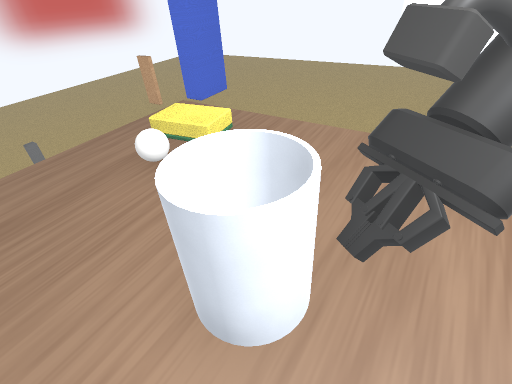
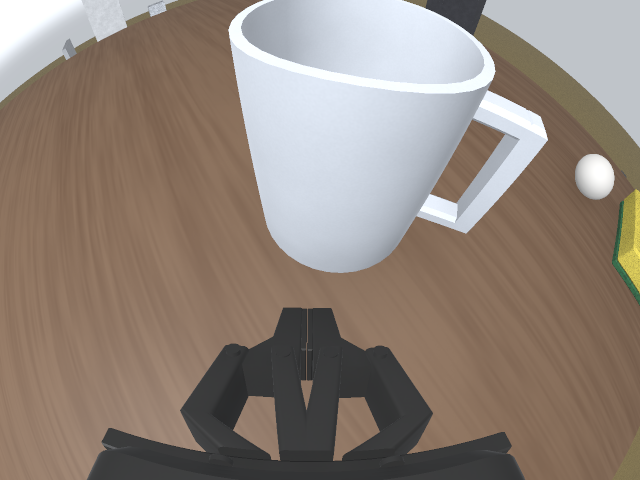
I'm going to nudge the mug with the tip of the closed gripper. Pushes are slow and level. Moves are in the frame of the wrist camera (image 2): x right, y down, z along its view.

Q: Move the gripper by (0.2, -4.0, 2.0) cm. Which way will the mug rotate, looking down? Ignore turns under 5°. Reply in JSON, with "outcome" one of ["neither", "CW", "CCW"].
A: {"outcome": "CW"}
